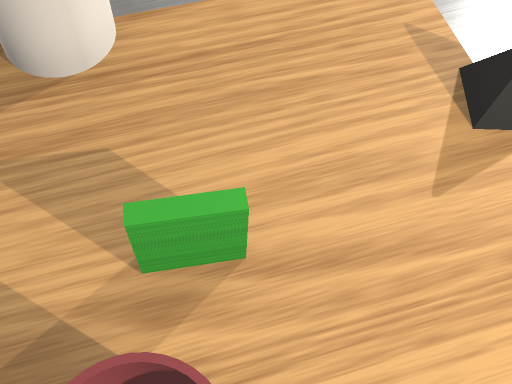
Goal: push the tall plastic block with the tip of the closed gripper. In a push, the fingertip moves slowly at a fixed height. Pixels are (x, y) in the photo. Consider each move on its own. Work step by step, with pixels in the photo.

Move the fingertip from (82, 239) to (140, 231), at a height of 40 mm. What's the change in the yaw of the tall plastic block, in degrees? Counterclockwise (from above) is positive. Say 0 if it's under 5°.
Center of mass: (189, 233)
The line of the push goes through the center of mass.
That leaves almost no lever to turn it.
Answer: 0

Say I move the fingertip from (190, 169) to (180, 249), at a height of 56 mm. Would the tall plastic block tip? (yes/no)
Center of mass: (189, 233)
The push is 56 mm up, and the edge of the base is 7 mm past the center of mass.
Tipping takes table friction over about 0.1, and most tables have more.
Answer: yes
